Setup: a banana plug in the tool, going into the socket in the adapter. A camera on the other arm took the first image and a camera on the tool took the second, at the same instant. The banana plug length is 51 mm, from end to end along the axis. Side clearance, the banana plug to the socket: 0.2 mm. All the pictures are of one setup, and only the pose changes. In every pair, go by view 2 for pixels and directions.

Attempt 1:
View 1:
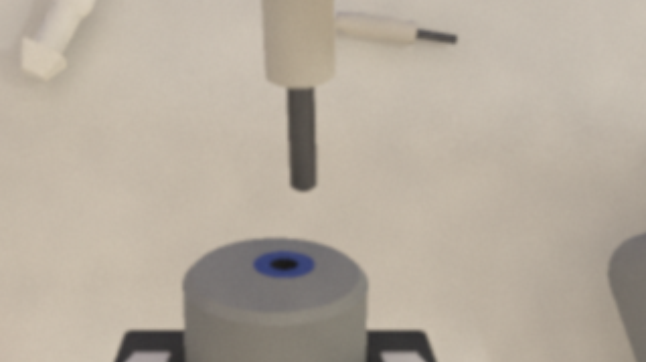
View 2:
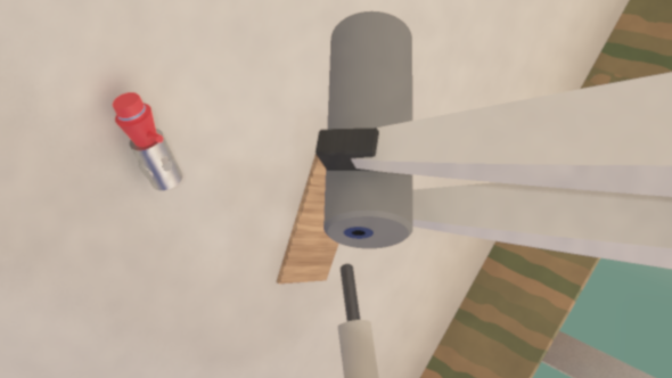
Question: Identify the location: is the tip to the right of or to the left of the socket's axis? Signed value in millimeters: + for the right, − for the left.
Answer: -3.4
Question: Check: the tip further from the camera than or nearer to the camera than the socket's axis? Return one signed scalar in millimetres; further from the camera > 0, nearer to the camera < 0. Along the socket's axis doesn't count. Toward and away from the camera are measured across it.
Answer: -1.9
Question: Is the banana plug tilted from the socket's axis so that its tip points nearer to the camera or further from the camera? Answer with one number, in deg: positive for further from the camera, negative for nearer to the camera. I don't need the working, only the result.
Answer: 0.2
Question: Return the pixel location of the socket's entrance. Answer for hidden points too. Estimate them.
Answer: (358, 232)

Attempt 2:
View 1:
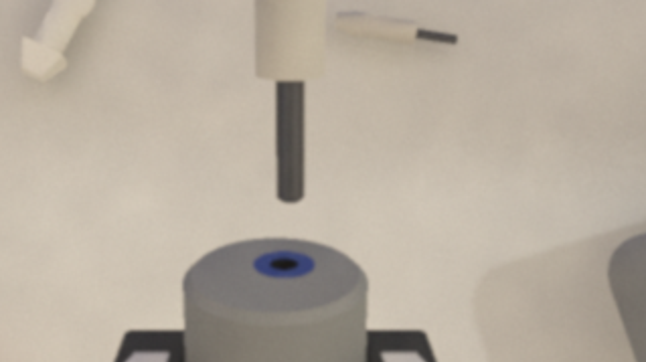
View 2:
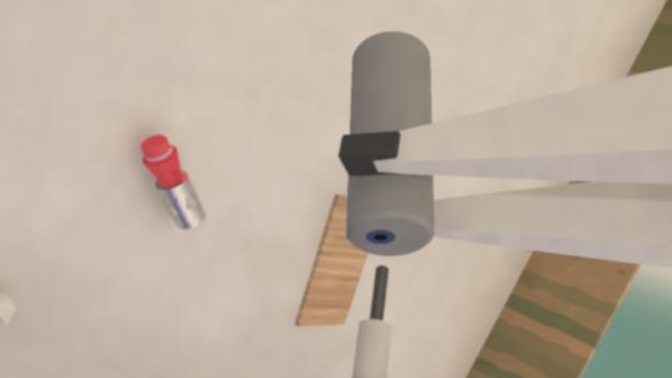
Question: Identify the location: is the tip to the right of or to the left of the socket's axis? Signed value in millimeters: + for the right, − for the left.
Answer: 0.7
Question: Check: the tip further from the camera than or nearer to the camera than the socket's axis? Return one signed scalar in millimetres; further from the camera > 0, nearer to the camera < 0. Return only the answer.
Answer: -1.0
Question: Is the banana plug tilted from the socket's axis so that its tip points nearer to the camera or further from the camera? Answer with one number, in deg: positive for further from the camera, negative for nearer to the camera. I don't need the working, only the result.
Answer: -1.9
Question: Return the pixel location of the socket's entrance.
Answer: (380, 237)

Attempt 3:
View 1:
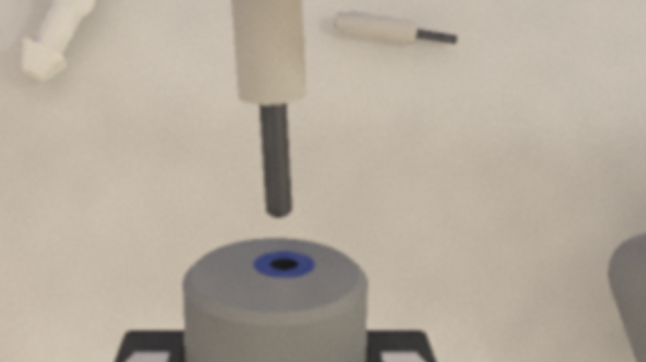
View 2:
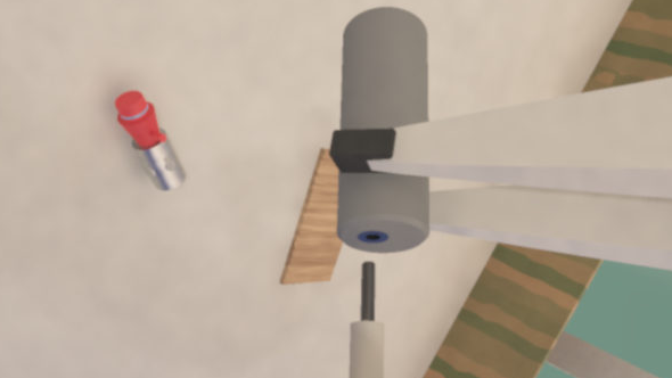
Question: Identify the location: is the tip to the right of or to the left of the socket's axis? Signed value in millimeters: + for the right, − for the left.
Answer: -1.1
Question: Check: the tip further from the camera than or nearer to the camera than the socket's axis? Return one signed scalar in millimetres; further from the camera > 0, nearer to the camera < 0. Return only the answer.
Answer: 1.1
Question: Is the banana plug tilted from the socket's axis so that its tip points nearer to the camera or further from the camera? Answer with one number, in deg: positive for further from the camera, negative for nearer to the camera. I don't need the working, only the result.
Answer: -3.3
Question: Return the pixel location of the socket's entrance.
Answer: (373, 237)

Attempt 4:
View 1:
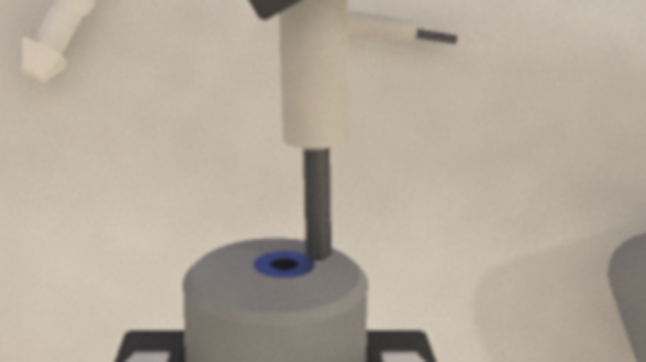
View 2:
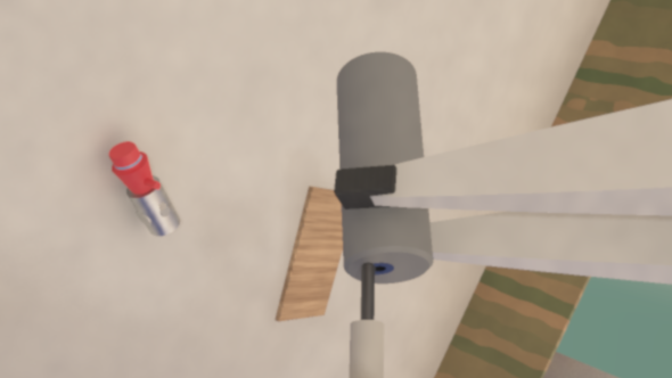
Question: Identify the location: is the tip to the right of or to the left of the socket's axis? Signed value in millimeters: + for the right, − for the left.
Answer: -3.1
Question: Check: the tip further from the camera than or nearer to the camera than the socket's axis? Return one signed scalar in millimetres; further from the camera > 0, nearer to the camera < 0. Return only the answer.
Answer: -4.6
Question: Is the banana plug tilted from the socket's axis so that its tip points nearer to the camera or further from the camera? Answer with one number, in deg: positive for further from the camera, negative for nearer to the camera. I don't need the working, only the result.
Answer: -2.8
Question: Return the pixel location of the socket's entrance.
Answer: (379, 268)
